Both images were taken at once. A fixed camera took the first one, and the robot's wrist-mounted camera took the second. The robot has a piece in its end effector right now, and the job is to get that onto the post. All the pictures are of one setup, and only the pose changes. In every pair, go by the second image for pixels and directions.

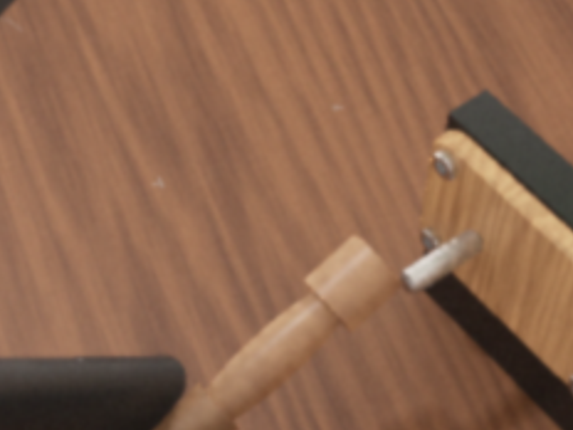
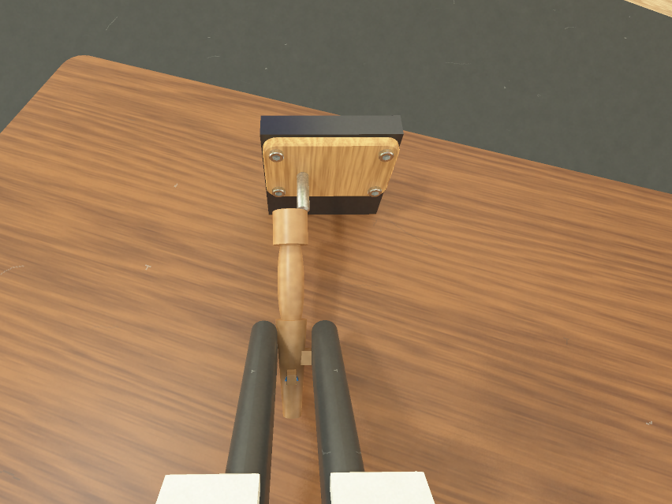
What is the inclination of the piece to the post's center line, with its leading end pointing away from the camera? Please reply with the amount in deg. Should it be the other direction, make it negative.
-22
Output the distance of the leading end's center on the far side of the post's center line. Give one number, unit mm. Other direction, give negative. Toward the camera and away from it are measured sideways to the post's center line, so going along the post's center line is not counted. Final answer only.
-4.8
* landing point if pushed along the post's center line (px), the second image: (290, 205)
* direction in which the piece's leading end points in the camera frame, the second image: [-0.01, -0.99, 0.11]
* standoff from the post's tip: 2.8 mm

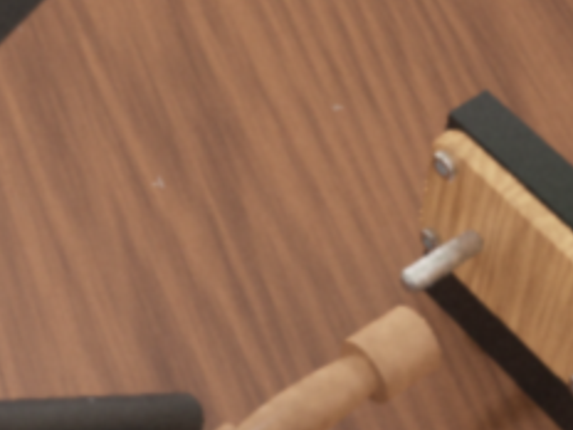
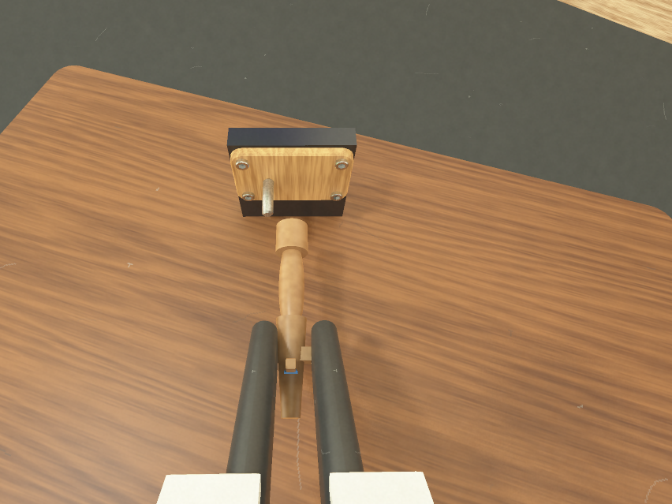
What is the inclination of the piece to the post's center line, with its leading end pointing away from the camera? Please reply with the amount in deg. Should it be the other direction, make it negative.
0
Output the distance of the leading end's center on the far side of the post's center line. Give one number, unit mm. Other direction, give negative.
-1.9
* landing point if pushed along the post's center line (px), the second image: (291, 213)
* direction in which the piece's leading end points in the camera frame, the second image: [0.00, -0.88, 0.47]
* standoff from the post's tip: 6.5 mm

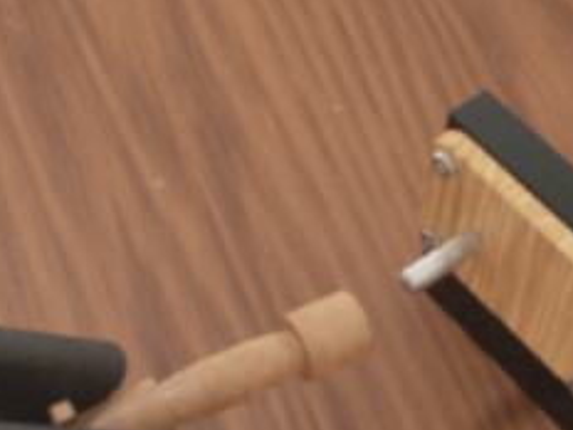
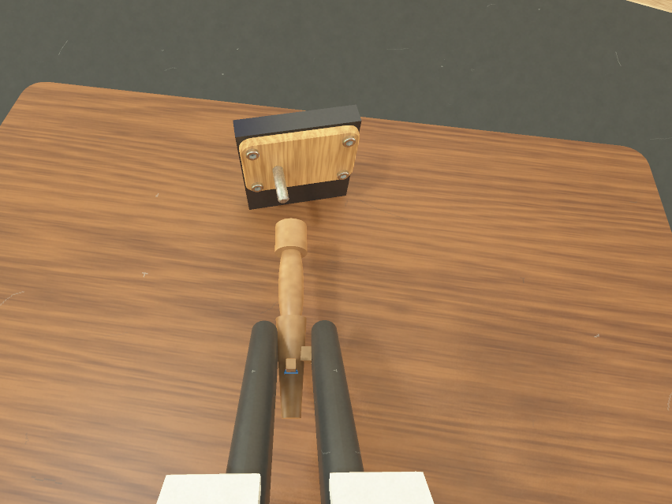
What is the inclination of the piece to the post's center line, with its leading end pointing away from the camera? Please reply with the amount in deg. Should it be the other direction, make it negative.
1
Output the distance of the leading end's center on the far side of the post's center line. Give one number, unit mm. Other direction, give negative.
0.1
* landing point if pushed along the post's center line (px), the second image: (286, 200)
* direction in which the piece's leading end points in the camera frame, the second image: [-0.01, -0.88, 0.47]
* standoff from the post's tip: 13.2 mm

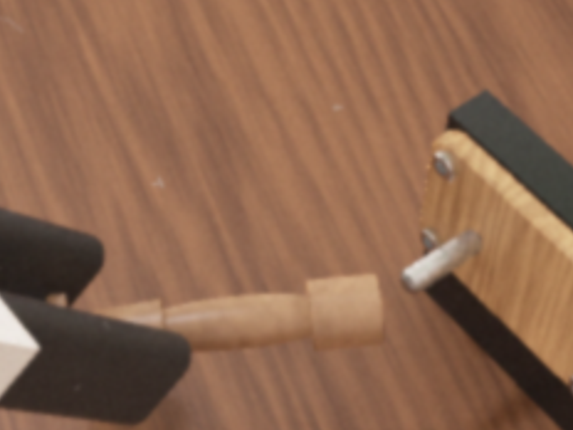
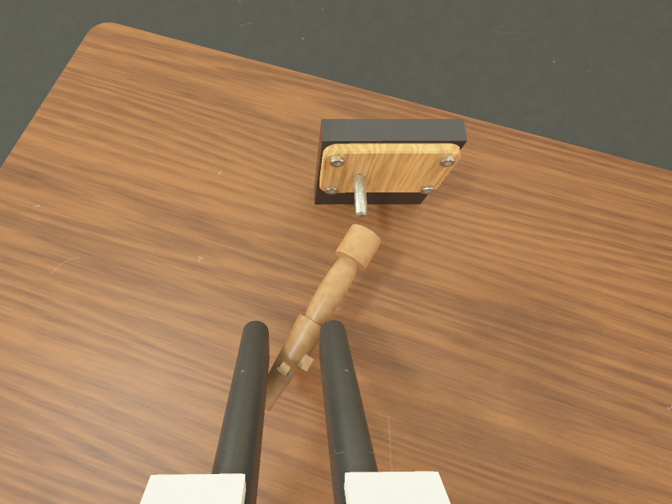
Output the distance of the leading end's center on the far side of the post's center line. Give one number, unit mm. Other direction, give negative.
-0.1
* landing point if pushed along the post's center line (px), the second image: (365, 215)
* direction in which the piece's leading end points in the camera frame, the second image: [0.53, -0.82, 0.22]
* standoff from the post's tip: 7.8 mm
